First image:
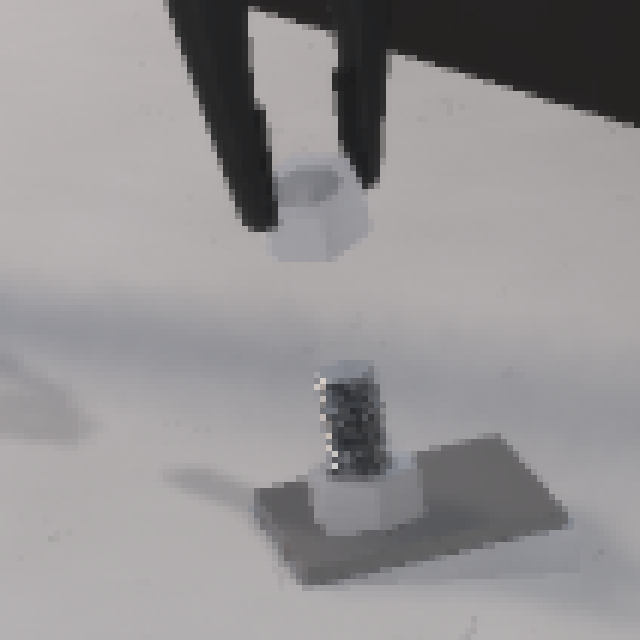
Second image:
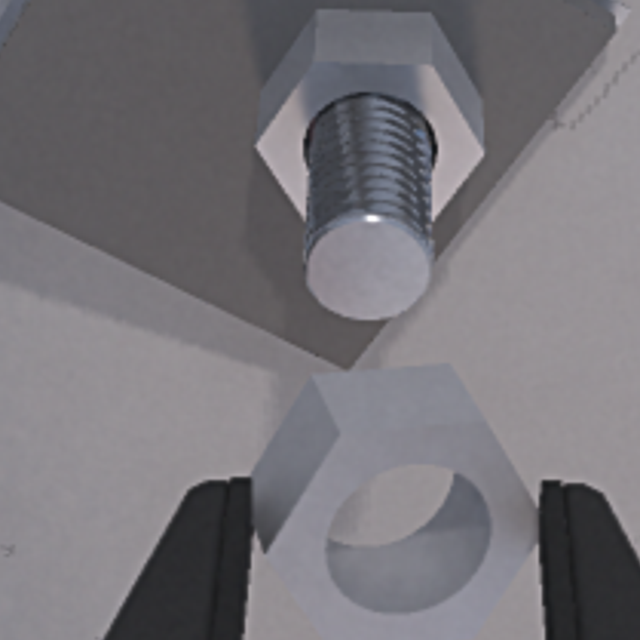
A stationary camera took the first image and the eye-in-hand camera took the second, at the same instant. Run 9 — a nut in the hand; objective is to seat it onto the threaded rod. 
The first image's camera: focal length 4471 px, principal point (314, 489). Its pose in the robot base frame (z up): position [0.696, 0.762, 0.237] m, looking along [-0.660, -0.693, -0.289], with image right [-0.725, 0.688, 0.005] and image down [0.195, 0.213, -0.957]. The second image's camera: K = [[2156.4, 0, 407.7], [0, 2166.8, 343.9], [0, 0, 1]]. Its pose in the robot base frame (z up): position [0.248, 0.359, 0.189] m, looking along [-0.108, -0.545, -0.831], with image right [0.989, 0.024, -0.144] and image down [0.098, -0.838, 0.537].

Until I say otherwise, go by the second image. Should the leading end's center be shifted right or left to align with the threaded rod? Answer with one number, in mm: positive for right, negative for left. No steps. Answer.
-0.8

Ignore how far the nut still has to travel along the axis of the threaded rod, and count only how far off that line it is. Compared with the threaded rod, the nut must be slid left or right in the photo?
Left

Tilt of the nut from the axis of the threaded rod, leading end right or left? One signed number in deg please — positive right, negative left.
-14.4

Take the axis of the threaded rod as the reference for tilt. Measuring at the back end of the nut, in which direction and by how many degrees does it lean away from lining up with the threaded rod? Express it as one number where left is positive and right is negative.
-14.4°

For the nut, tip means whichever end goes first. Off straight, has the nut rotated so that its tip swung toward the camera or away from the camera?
Away from the camera

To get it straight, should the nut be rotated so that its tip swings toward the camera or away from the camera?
Toward the camera
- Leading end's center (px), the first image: (316, 232)
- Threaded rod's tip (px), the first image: (344, 368)
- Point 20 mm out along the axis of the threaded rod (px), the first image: (323, 246)
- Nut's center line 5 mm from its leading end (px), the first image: (310, 205)
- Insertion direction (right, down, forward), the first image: [0.17, 0.93, 0.32]
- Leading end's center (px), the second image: (376, 475)
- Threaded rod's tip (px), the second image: (367, 271)
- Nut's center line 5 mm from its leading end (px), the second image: (395, 512)
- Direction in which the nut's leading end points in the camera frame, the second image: [-0.26, -0.43, 0.87]
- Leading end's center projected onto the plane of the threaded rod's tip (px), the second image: (378, 273)
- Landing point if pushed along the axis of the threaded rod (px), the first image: (340, 370)

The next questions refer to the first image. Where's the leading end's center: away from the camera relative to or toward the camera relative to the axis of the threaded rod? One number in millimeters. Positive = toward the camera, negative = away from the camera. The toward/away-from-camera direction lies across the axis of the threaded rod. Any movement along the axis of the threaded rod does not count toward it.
0.4
